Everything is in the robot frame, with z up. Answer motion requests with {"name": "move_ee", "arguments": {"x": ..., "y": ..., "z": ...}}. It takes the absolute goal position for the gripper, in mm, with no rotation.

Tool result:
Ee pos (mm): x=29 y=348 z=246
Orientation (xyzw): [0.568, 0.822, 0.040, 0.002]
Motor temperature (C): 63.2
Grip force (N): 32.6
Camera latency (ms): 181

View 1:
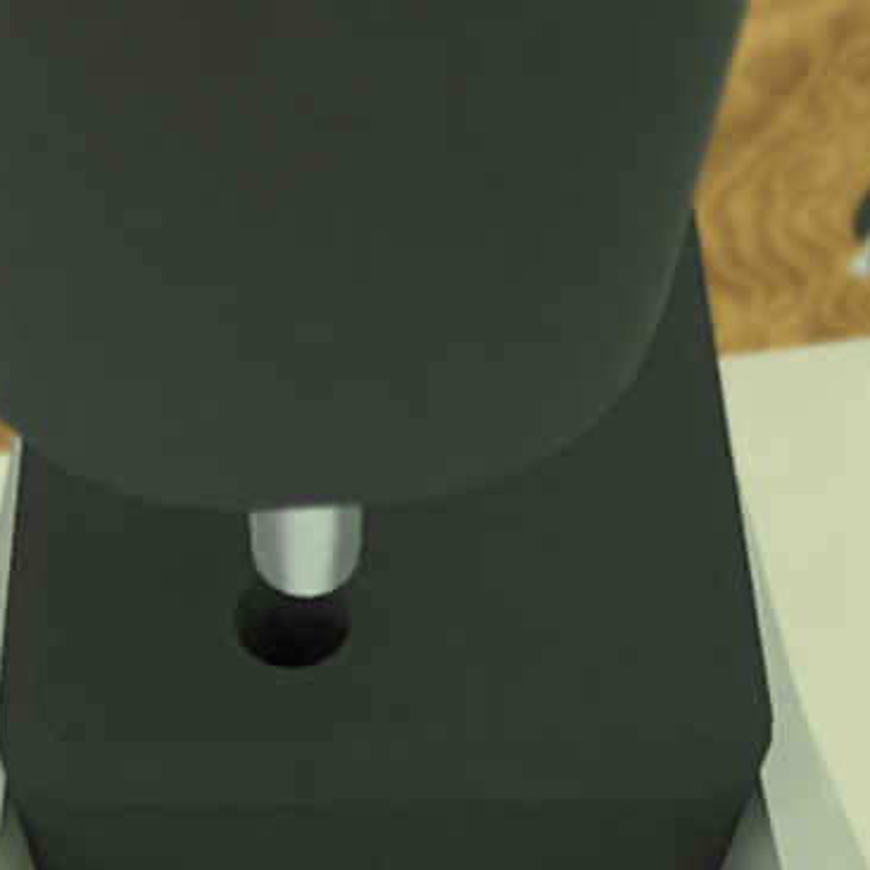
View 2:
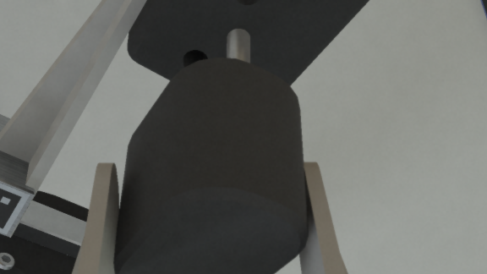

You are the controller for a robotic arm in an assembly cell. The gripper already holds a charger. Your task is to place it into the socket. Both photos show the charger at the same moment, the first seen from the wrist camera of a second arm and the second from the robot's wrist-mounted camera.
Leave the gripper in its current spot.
{"name": "move_ee", "arguments": {"x": 29, "y": 348, "z": 246}}
